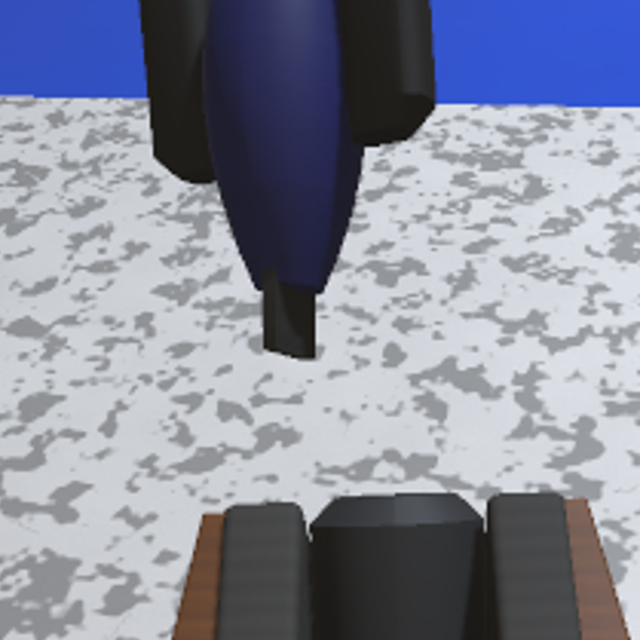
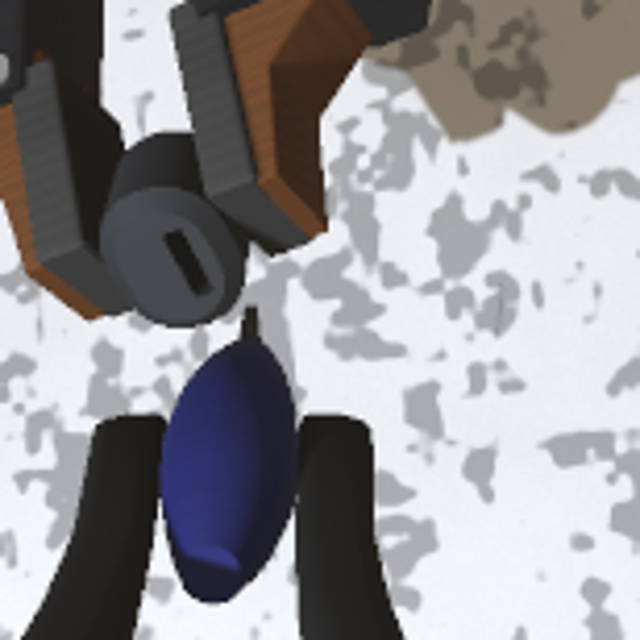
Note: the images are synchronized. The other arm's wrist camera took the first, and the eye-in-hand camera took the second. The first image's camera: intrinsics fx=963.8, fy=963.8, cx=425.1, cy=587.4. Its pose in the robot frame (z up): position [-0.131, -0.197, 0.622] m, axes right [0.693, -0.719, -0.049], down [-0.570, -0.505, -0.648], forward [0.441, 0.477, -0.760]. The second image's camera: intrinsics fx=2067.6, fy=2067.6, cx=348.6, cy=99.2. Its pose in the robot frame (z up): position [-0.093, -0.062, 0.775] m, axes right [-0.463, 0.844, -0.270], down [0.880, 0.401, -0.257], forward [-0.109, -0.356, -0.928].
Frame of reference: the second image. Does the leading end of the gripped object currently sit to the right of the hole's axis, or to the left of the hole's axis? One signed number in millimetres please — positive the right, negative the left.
8
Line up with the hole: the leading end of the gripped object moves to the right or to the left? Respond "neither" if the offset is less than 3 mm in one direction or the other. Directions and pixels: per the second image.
Left
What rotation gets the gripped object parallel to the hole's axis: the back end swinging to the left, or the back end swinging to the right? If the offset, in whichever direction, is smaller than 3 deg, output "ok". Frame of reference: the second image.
ok
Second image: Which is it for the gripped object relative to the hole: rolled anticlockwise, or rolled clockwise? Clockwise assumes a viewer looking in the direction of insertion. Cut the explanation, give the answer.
Clockwise
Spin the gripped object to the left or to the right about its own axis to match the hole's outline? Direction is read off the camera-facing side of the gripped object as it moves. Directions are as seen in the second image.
Left
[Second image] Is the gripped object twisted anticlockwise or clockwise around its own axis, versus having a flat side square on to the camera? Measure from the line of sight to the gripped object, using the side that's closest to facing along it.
Anticlockwise
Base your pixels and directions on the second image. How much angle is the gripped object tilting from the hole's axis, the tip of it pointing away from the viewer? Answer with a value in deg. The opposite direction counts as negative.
-2
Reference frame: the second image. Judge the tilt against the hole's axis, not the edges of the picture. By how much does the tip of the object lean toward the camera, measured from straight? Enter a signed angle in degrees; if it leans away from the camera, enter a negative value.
2°
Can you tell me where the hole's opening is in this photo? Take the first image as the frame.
[372, 496]
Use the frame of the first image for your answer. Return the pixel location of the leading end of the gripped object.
[290, 355]
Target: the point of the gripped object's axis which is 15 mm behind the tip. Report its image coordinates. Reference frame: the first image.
[288, 179]
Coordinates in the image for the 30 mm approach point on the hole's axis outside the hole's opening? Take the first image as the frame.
[355, 129]
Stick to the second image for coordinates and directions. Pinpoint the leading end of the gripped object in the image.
[254, 335]
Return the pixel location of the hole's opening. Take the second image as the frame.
[188, 263]
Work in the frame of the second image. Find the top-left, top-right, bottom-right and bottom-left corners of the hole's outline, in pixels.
[161, 235], [180, 228], [214, 291], [195, 298]
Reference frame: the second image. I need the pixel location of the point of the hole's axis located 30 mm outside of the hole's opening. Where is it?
[159, 419]
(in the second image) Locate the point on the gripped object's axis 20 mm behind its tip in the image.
[233, 450]
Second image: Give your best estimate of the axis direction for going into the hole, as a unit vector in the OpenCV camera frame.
[0.02, -0.43, 0.90]
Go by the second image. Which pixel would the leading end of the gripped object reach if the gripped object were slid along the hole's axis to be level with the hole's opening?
[262, 274]
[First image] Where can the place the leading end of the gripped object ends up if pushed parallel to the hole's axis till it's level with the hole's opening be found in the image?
[297, 498]
